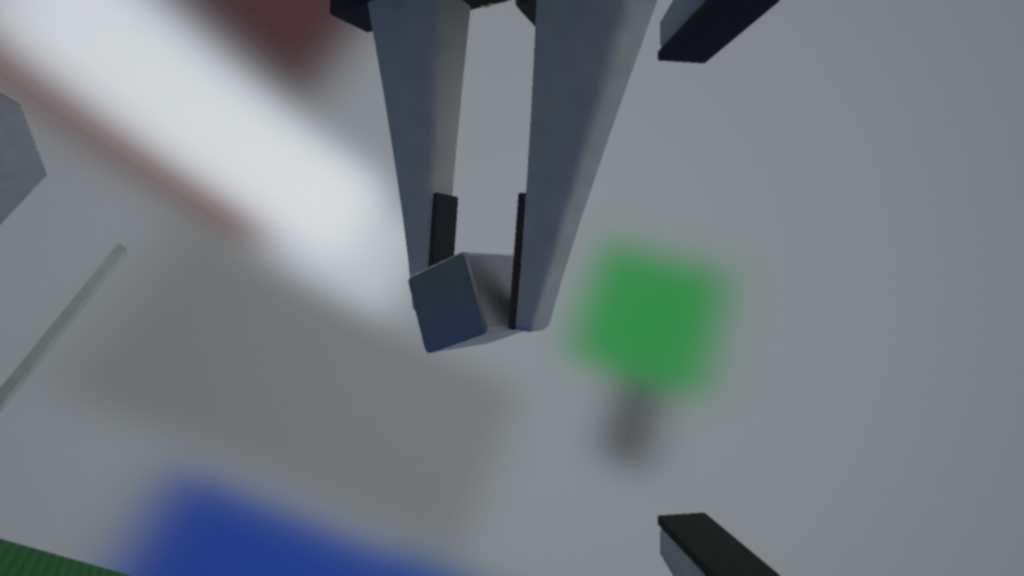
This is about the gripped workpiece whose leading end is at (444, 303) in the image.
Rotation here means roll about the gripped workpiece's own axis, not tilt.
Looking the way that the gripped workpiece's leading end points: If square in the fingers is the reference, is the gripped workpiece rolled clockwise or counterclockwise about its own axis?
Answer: Clockwise

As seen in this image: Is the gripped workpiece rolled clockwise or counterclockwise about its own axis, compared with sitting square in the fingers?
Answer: Counterclockwise

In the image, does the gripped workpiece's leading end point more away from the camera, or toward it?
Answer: Toward

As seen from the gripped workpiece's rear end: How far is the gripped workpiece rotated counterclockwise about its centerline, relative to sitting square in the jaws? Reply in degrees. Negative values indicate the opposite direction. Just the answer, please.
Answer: -24

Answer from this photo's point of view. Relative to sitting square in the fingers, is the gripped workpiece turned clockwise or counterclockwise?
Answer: Counterclockwise
